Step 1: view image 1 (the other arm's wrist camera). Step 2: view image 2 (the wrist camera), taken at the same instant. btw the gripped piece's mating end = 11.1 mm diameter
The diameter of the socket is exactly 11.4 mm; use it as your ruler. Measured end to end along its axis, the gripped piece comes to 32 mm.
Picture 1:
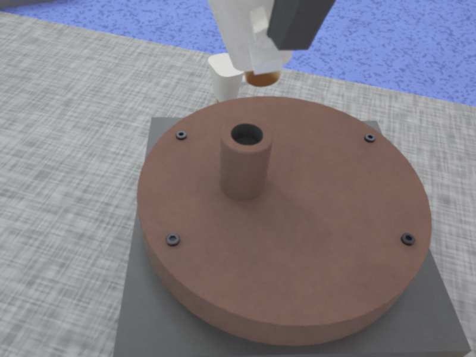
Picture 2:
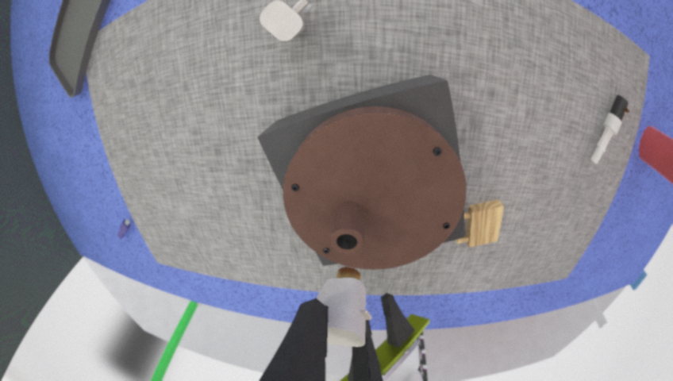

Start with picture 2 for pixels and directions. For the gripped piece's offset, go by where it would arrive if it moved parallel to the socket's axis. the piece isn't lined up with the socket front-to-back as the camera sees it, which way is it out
forward, toward the camera

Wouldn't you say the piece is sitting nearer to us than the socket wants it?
Yes

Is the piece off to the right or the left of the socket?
It's off to the right.

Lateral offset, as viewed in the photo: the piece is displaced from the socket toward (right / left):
Right

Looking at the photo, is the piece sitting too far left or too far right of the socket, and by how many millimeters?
Too far right, 3 mm

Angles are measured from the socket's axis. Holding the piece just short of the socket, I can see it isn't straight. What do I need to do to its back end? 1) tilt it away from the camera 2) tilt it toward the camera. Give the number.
2

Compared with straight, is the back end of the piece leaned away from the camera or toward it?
Away from the camera

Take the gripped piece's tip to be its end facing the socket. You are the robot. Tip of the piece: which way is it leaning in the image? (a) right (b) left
a

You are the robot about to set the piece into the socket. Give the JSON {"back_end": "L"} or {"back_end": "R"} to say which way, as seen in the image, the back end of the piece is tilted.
{"back_end": "L"}

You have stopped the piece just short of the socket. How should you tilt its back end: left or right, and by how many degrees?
Right, 9°
